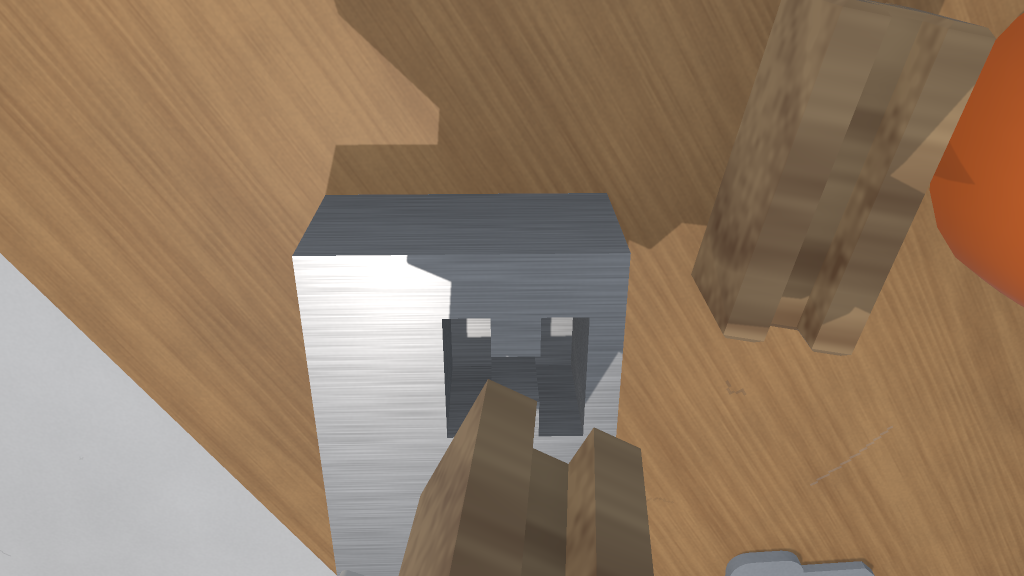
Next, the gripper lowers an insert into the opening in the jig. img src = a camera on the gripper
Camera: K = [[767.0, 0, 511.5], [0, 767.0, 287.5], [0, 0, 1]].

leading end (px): [527, 467]
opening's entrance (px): [515, 379]
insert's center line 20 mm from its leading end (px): [517, 567]
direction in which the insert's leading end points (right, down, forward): [0.08, -0.45, 0.89]
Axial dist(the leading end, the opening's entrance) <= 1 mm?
no
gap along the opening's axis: 23.4 mm
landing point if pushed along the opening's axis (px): [521, 382]
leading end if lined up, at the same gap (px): [520, 465]
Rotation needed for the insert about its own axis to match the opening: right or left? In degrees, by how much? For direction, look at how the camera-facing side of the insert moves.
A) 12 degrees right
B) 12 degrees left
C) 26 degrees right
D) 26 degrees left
D
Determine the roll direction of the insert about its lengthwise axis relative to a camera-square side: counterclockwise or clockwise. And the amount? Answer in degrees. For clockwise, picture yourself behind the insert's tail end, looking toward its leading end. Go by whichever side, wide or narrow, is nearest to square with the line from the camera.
clockwise, 22 degrees
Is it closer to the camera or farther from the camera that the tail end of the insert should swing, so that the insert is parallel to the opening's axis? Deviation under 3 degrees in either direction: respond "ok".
ok
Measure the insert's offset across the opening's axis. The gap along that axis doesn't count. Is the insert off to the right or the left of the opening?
It's off to the right.
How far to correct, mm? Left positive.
1.1 mm
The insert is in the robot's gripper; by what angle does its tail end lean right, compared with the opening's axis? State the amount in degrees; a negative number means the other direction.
-6
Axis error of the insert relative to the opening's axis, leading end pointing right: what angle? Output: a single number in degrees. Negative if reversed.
6
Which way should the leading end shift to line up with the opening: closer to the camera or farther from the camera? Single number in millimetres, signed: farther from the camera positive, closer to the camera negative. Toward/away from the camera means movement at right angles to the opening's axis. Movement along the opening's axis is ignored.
-0.5
